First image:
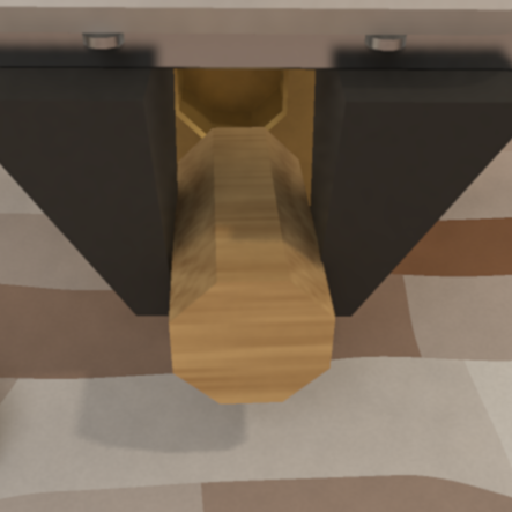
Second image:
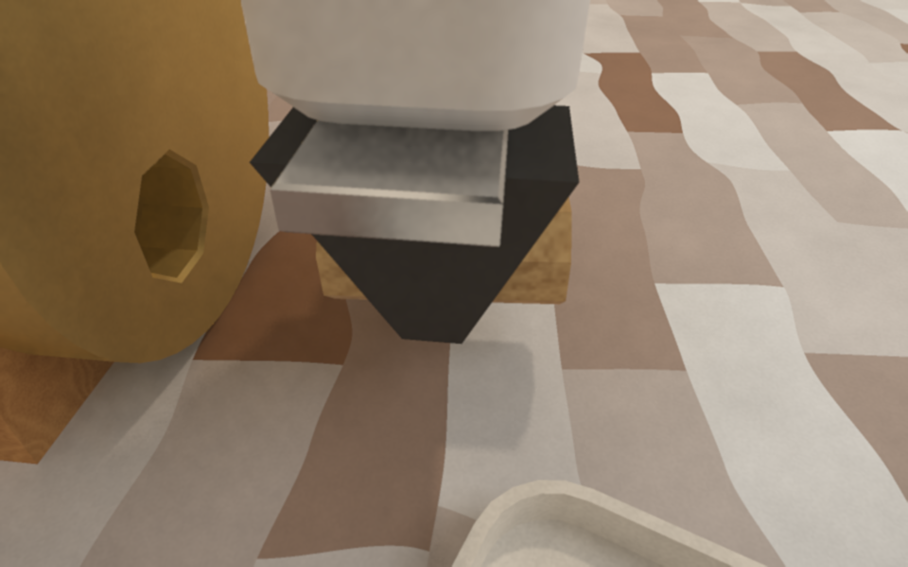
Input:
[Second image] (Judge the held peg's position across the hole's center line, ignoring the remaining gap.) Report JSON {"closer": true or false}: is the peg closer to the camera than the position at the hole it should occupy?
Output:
{"closer": false}
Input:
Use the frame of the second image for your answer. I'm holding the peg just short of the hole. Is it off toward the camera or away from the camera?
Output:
It's off away from the camera.
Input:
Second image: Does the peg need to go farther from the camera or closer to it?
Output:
Closer to the camera, by 4.7 mm.
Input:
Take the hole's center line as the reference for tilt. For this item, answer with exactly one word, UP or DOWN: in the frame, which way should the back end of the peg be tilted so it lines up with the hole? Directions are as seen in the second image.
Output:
DOWN
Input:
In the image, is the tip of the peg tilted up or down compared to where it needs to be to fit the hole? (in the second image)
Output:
down
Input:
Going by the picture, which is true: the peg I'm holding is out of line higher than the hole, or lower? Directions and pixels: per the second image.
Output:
lower
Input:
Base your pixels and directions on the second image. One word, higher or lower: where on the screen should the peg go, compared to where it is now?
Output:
higher
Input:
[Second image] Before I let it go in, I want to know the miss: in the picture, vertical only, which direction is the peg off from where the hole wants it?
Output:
Down
